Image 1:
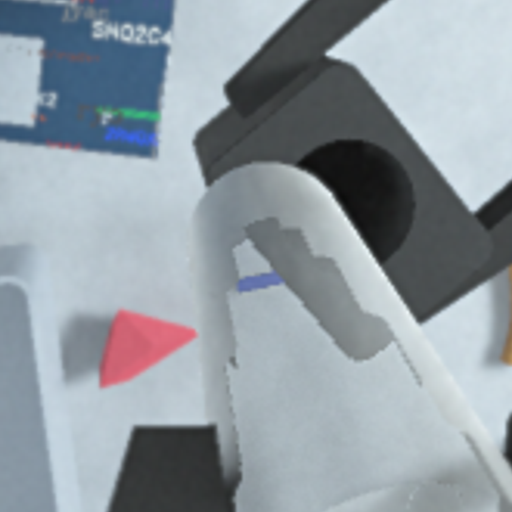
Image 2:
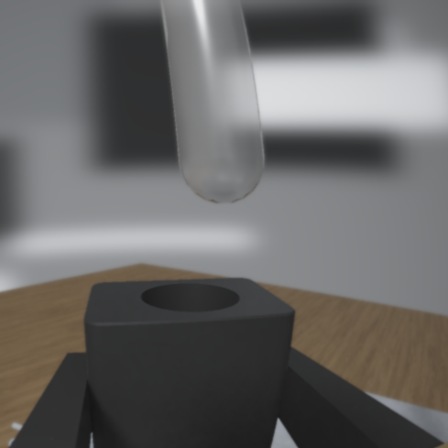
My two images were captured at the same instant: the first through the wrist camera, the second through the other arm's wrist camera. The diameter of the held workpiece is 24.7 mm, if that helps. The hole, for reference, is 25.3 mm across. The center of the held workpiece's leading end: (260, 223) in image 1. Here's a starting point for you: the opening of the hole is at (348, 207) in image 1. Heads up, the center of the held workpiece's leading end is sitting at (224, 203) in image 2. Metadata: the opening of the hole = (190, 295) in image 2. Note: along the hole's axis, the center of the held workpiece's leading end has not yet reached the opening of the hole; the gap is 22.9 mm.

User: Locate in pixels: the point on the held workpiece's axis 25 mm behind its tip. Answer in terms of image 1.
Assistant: (275, 264)
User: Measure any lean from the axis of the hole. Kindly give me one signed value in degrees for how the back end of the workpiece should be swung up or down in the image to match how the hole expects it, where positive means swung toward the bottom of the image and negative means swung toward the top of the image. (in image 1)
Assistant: -3°
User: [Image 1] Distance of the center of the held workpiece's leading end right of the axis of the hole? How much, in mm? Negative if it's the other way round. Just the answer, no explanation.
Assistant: -18.5
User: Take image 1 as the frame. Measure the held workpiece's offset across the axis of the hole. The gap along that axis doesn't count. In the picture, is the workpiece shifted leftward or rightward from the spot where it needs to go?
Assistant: It's shifted leftward.
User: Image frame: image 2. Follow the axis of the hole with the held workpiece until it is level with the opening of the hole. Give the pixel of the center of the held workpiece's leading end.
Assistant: (223, 281)
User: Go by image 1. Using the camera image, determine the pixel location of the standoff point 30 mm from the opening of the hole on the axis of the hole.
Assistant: (378, 239)
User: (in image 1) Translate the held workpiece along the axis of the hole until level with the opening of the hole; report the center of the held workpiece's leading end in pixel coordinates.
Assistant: (248, 200)
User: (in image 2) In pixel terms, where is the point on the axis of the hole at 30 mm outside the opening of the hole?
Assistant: (190, 175)
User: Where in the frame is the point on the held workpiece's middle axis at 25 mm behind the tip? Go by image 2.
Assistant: (217, 117)
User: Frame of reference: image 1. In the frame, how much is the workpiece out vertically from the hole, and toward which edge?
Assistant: 1.3 mm, toward the top edge
